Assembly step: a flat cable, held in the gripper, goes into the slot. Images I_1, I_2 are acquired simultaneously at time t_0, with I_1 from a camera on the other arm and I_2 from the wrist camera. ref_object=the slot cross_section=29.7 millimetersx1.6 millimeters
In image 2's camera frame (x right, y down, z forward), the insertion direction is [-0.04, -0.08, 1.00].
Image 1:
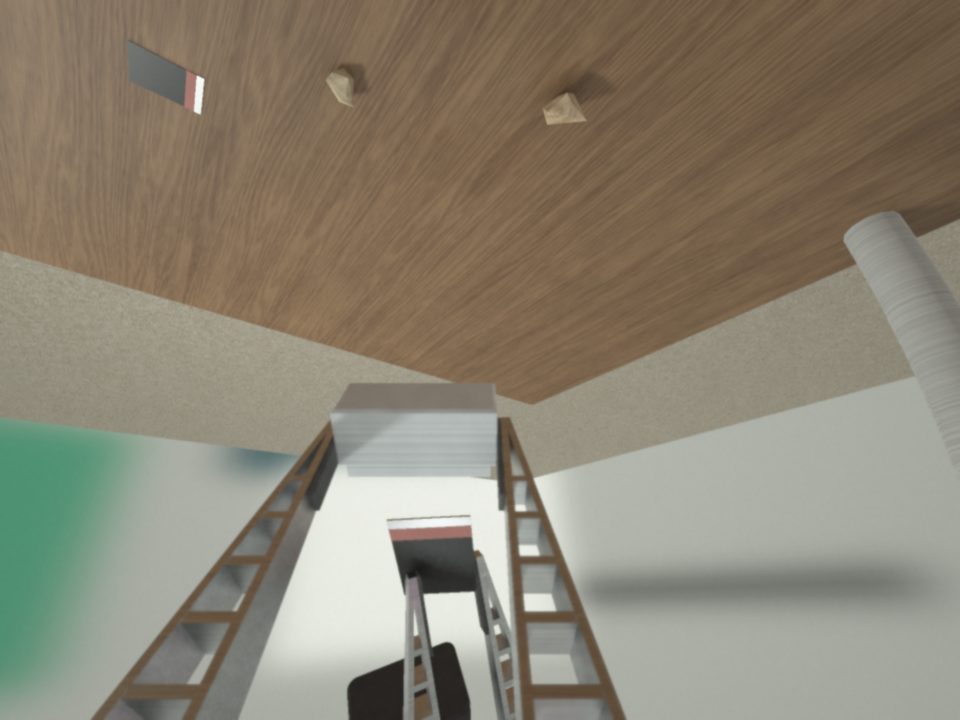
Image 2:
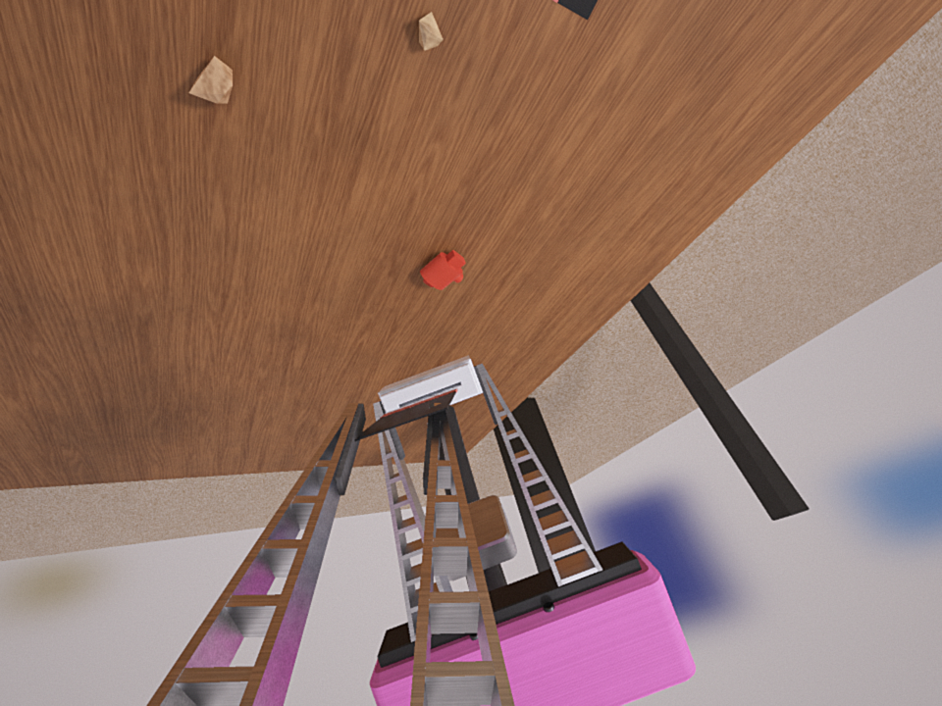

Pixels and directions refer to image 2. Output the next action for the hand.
Tilt the flat cable's back end 4° right, pivoting on its leading end. Move the flat cable 1 mm right and 2 mm toward the bottom of the picture. Then slide it straight in.
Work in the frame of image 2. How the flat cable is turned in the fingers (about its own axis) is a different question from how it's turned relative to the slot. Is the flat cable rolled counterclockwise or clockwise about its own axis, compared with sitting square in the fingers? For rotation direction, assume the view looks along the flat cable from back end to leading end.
Counterclockwise
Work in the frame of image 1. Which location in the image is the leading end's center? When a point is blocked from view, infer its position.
[428, 517]
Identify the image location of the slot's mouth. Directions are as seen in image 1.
[422, 462]
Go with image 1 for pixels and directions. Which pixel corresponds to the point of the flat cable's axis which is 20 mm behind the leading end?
[434, 556]
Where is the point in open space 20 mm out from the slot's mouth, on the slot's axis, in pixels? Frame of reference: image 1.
[426, 511]
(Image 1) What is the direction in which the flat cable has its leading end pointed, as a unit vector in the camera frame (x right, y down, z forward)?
[-0.06, -0.88, -0.46]
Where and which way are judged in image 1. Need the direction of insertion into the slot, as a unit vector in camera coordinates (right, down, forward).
[0.00, -0.91, -0.41]
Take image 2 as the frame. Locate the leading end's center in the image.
[422, 400]
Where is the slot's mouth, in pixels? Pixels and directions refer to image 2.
[429, 394]
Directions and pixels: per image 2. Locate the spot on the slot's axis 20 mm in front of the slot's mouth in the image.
[426, 404]
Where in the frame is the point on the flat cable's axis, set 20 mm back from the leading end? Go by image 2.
[413, 410]
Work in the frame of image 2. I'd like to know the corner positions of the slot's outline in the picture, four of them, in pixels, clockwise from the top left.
[397, 404], [460, 381], [461, 385], [399, 408]
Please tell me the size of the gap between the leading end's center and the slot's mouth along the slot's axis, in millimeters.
26
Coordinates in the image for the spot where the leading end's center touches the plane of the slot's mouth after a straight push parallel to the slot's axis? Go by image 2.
[427, 389]
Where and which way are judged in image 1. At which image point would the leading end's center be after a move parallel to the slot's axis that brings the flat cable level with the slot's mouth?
[424, 457]
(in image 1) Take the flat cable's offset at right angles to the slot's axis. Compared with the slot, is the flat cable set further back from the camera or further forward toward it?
Further back
